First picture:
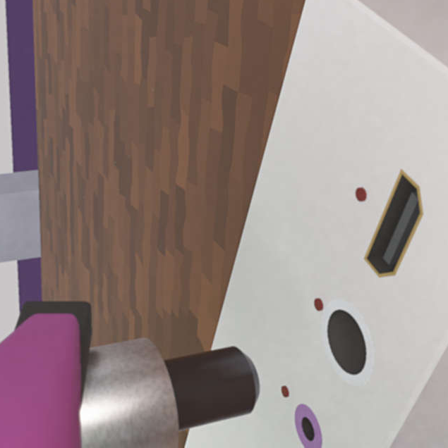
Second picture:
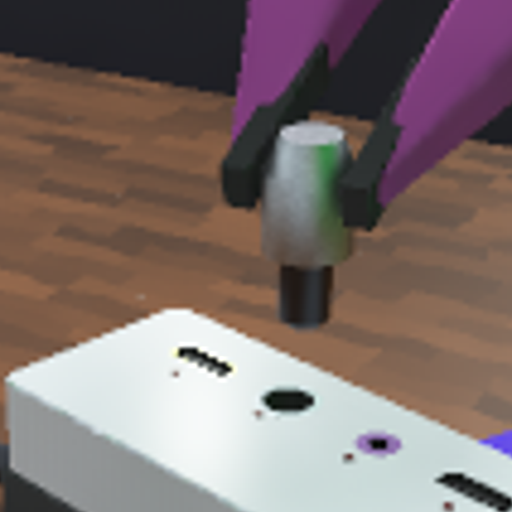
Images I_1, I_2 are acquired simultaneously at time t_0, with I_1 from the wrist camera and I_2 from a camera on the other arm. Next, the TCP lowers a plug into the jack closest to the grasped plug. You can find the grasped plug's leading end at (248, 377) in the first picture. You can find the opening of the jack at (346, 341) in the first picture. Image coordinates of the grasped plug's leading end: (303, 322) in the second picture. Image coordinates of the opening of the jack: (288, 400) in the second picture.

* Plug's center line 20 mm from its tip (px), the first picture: (111, 408)
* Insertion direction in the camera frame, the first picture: [0.94, -0.11, 0.33]
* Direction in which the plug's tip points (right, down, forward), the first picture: [0.94, -0.11, 0.33]
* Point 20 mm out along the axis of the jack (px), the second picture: (292, 299)
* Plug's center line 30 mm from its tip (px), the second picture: (311, 158)
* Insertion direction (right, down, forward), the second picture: [0.02, 0.84, 0.55]
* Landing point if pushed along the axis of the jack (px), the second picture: (299, 403)
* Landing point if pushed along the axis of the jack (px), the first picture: (345, 355)
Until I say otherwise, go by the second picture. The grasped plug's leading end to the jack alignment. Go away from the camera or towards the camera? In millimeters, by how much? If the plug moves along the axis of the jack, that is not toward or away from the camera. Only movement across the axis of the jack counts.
Away, 1 mm
